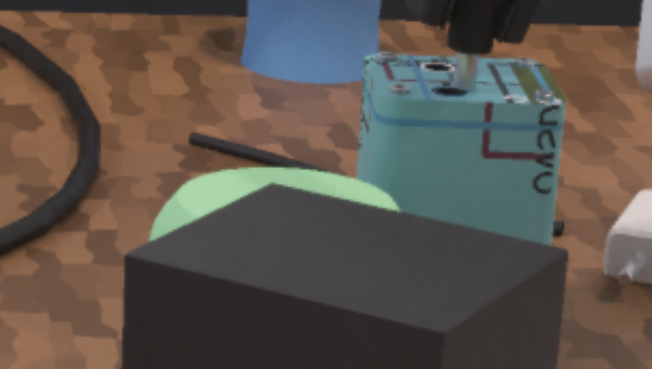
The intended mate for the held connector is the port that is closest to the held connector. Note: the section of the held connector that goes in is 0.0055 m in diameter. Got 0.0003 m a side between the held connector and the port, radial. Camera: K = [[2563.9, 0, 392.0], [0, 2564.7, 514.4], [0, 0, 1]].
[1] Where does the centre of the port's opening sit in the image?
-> (448, 91)
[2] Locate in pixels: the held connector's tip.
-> (463, 89)
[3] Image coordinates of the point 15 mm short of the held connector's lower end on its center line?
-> (471, 30)
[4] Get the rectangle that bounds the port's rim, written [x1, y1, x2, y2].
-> [436, 88, 461, 95]
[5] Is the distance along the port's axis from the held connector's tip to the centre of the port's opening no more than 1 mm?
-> yes
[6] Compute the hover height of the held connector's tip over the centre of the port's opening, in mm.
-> 0
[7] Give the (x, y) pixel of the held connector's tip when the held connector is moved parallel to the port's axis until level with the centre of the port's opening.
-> (463, 90)
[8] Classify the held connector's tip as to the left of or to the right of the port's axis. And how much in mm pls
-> 4 mm right
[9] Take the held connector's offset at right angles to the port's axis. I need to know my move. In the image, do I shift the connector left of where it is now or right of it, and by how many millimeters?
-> Left of it, 4 mm
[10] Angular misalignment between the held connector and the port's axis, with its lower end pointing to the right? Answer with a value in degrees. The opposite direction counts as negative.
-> -3
